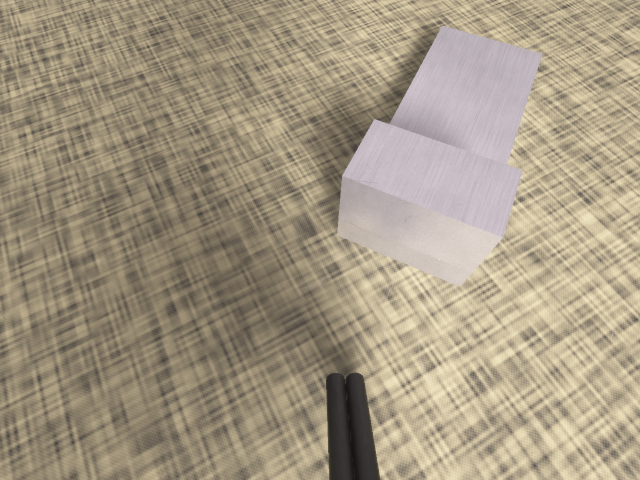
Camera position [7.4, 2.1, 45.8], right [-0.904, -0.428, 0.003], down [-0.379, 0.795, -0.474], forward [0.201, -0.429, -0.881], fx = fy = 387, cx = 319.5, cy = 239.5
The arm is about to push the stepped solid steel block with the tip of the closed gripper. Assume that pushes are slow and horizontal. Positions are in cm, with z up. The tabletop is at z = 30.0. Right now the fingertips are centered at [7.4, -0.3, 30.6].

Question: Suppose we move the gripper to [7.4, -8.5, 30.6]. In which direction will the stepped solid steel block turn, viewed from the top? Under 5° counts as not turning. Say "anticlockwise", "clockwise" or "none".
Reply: none
